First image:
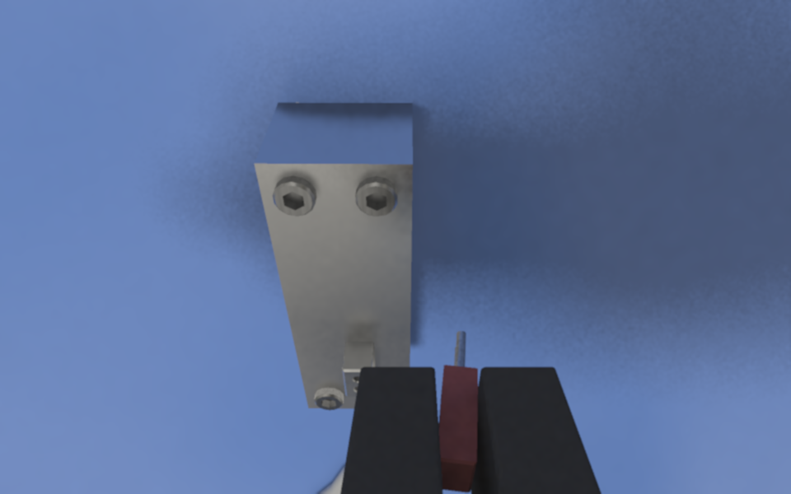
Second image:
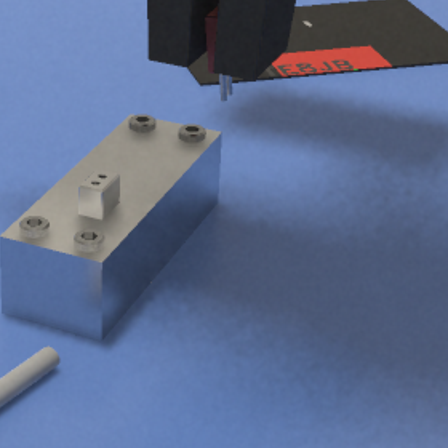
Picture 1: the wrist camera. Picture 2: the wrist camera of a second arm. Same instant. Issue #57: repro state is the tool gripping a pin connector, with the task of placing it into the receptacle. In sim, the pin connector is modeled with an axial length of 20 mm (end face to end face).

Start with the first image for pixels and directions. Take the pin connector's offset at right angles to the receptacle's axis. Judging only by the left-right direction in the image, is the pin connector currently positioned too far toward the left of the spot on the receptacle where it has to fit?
No
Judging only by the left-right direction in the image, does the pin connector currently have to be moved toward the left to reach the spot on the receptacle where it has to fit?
Yes
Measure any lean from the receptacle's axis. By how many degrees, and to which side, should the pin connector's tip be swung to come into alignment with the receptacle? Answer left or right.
6 degrees, left
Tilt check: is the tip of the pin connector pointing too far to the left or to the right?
right
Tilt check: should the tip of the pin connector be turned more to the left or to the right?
left
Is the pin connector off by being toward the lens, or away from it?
Toward the lens, 28.9 mm.
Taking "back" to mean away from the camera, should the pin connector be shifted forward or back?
back
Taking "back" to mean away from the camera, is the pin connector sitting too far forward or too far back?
too far forward
